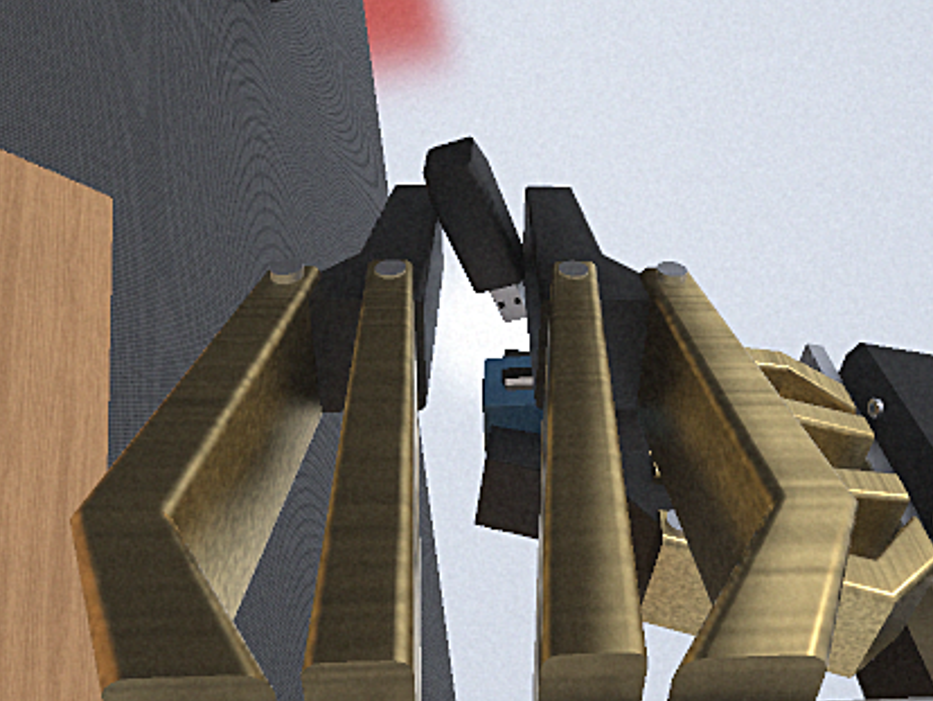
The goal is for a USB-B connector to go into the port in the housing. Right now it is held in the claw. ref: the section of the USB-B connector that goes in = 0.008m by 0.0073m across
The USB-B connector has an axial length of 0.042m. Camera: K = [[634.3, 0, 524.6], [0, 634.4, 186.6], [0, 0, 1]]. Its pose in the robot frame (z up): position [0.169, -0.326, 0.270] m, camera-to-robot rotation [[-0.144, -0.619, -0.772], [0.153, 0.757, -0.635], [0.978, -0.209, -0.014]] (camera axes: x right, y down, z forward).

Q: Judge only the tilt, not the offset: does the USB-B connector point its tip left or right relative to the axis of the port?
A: right
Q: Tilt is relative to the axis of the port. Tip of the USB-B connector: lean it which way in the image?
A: Left
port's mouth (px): (519, 378)
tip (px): (517, 309)
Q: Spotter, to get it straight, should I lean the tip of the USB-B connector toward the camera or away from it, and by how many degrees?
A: Toward the camera, 9°
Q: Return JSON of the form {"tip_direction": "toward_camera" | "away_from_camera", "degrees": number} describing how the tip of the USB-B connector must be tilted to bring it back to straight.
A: {"tip_direction": "toward_camera", "degrees": 9}
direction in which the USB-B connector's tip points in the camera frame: [0.30, 0.79, 0.53]
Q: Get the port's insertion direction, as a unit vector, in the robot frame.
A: [-0.88, 0.43, -0.18]
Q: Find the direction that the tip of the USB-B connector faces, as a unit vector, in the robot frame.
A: [-0.94, 0.31, 0.12]
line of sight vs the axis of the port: 49°
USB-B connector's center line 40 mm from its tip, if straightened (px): (513, 139)
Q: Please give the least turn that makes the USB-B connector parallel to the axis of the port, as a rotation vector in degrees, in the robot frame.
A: [-6, -16, -8]
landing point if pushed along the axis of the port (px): (519, 377)
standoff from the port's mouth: 19.4 mm
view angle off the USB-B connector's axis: 48°
